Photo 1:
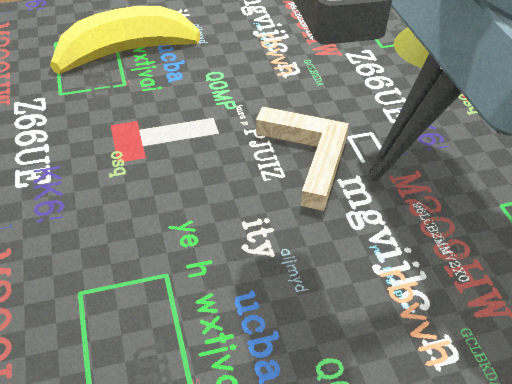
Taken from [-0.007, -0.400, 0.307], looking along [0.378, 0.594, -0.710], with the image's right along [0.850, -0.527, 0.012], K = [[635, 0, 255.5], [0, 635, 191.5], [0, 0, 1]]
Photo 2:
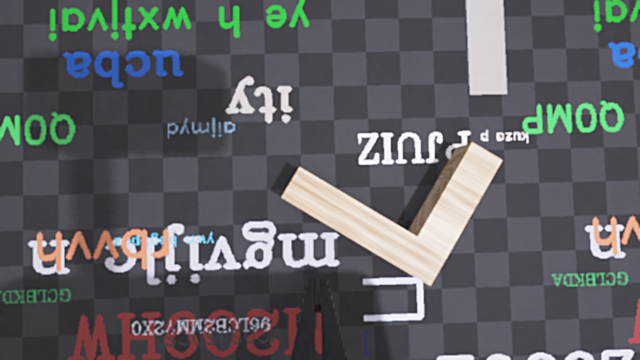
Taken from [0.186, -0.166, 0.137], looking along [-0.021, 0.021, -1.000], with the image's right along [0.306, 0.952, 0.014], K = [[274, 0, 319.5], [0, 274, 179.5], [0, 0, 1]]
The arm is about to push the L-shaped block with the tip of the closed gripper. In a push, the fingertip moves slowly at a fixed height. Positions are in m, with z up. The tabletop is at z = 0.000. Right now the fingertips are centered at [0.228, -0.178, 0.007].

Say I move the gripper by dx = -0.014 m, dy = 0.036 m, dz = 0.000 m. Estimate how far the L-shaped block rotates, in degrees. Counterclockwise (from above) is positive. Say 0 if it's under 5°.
0

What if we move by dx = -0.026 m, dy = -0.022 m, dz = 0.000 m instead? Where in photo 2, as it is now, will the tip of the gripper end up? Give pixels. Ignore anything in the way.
[256, 242]
